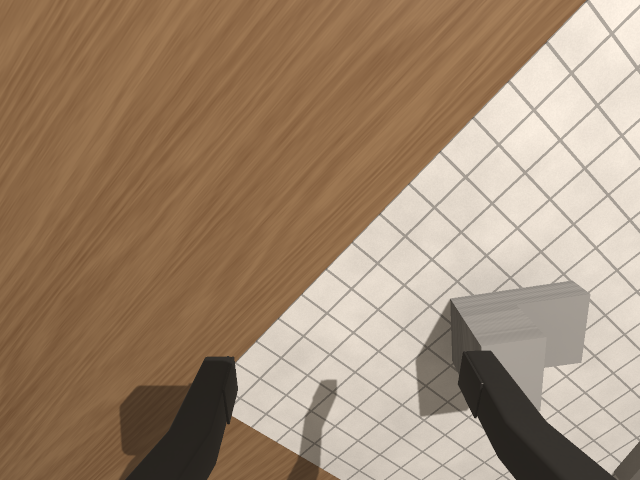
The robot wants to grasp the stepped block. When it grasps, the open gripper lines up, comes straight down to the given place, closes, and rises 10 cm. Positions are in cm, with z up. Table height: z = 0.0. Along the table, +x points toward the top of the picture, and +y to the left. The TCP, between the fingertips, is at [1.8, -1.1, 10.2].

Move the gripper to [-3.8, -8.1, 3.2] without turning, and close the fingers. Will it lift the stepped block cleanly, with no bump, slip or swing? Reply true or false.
false

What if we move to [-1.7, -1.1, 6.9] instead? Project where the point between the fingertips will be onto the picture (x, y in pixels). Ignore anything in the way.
[339, 378]

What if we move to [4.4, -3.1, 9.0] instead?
[408, 282]

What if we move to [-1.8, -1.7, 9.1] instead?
[360, 422]

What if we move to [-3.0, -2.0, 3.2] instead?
[351, 349]

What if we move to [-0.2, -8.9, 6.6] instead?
[518, 346]

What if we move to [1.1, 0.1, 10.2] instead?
[312, 387]

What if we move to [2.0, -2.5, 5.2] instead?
[371, 288]
